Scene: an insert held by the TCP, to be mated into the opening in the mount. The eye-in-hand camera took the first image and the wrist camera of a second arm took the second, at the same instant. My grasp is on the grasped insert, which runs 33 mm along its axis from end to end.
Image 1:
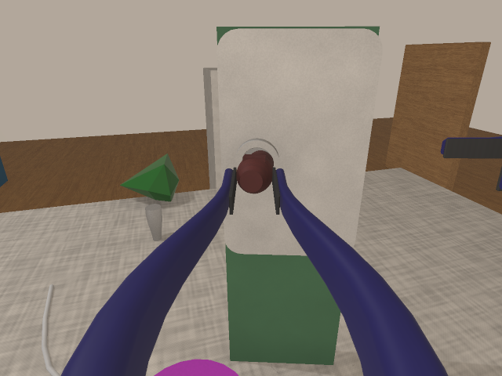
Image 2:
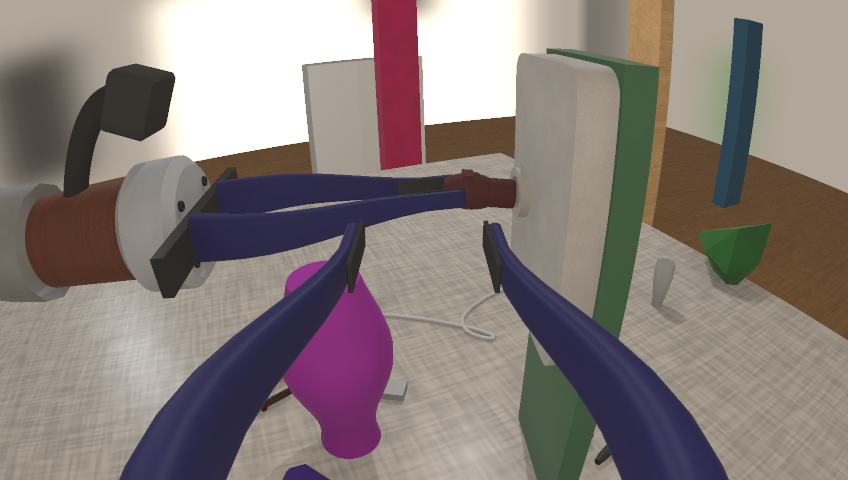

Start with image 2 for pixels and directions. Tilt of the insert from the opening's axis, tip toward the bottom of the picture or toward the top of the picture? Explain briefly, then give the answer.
Tip at x=514, y=194
30 mm back along its center line: x=449, y=189
If it were straight, that would be at x=449, y=197
The difference has a component of 7.4 px toward the top of the picture
At about 2.19 px/mm, that's 7.4 / 2.19 = 3.4 mm
Its back end leans asin(3.4 / 30) = 7° that way, so its tip points toward the bottom of the picture
Final answer: Down
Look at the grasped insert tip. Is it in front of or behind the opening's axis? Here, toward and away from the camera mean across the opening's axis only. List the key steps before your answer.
Image 2: tip at x=514, y=194, opening at x=515, y=192
Image 1: tip at x=261, y=162, opening at x=257, y=162
Let g be the gap along the axis, d the offset away from image 2's camera, and s the offset downward in image 2
s ≈ 0.8 mm
In image 2 it looks 0.5 mm out along the axis: 0.97 g + 0.24 d = 0.5
In image 1 it looks 2.1 mm across the axis (right is positive): -0.89 d + 0.45 s = 2.1
Solving: g = 1.0 mm, d = -2.0 mm
Final answer: In front
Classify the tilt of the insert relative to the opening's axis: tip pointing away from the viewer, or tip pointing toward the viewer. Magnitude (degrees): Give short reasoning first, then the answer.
If it were straight, the insert would be seen about 76° from end-on
It's seen about 80° from end-on
Its back end leans 80 - 76 = 4° away from the viewer, so its tip points toward the viewer
Final answer: 4° toward
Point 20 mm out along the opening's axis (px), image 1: x=255, y=175
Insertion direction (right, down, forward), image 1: [0.04, -0.38, 0.93]
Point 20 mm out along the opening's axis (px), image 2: x=472, y=194
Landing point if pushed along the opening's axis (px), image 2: x=516, y=194
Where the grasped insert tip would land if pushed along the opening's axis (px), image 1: x=261, y=162
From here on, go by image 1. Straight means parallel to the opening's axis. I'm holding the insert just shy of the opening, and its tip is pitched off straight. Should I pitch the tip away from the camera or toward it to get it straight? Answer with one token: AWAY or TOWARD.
TOWARD
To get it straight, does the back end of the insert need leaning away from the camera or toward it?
Away from the camera
